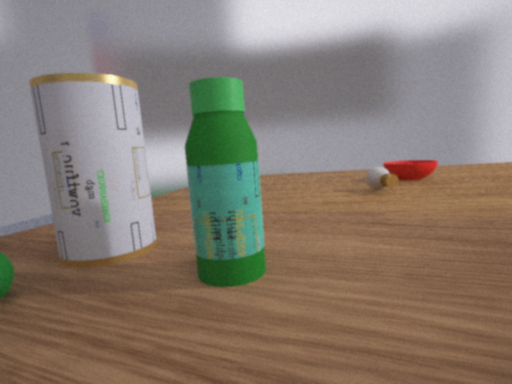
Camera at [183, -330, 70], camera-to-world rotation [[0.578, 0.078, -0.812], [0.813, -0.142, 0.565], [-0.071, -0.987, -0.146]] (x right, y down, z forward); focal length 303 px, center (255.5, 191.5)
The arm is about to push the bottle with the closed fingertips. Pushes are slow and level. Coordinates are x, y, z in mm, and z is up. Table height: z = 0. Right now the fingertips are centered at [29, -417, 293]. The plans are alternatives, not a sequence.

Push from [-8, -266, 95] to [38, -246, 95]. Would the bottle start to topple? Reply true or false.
true

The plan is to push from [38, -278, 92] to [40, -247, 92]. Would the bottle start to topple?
Yes
